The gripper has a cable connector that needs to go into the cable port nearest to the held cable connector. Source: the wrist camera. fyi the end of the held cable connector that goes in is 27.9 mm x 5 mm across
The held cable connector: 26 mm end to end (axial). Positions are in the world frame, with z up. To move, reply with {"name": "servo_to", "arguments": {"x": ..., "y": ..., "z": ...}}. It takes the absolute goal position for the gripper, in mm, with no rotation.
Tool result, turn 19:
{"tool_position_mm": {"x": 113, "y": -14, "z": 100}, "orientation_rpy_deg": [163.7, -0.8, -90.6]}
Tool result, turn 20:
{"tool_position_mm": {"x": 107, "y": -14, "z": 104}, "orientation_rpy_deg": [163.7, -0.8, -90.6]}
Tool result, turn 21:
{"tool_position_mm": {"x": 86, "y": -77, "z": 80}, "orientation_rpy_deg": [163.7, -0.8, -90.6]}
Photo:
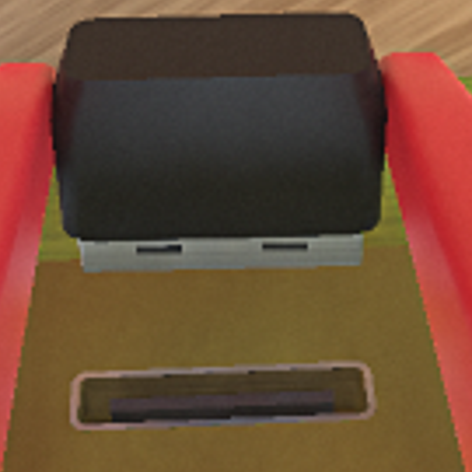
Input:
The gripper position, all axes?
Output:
{"x": 86, "y": -77, "z": 80}

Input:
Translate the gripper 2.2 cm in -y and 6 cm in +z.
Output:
{"name": "servo_to", "arguments": {"x": 86, "y": -99, "z": 140}}

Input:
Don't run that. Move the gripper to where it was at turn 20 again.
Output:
{"name": "servo_to", "arguments": {"x": 107, "y": -14, "z": 104}}
